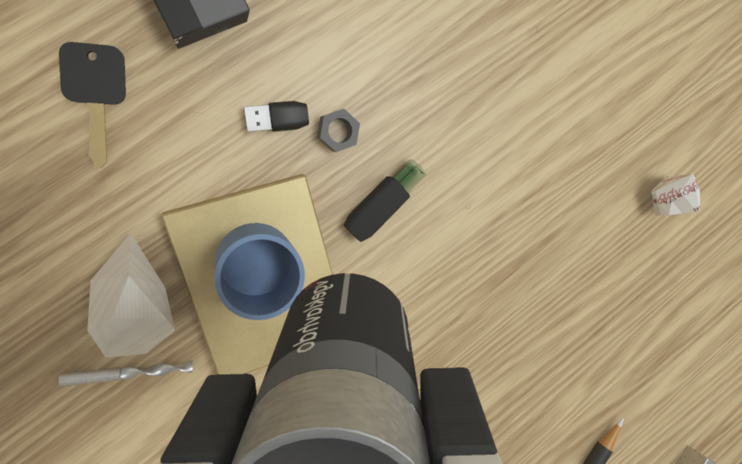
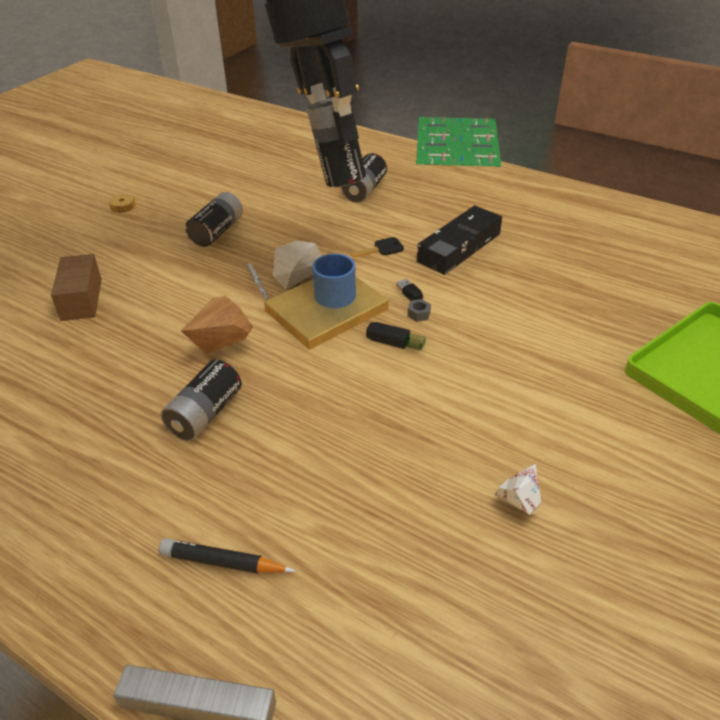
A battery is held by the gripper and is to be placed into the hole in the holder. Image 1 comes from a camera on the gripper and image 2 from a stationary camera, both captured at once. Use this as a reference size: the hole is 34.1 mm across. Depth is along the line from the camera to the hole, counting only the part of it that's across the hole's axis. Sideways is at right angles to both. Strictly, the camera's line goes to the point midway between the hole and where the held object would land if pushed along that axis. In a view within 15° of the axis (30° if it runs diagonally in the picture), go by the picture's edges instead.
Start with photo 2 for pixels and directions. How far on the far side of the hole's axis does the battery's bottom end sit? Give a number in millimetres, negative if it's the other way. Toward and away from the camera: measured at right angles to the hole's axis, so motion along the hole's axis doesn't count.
-11.7
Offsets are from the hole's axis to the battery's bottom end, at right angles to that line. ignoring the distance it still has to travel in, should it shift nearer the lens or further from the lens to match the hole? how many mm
further from the lens, 11.7 mm
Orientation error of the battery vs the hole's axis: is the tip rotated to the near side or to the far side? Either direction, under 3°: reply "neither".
Near side
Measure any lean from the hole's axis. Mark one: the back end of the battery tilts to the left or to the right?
left
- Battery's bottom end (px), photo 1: (347, 329)
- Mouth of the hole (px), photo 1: (260, 277)
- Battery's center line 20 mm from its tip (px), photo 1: (343, 370)
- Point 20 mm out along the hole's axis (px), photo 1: (265, 290)
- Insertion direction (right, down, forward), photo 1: [-0.29, -0.16, 0.94]
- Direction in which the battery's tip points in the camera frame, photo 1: [0.00, -0.28, 0.96]
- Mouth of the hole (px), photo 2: (333, 265)
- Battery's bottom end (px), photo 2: (346, 180)
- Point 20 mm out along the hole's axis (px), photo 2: (333, 246)
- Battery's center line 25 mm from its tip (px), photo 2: (338, 149)
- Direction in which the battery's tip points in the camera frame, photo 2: [0.24, 0.85, 0.47]
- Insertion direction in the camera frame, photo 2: [0.02, 0.74, 0.67]
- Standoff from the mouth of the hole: 90.0 mm
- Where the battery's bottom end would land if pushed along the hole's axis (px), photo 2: (348, 272)
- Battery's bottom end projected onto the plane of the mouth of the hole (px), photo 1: (296, 258)
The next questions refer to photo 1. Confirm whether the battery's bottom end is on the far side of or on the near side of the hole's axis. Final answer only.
Near side
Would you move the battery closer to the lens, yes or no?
No
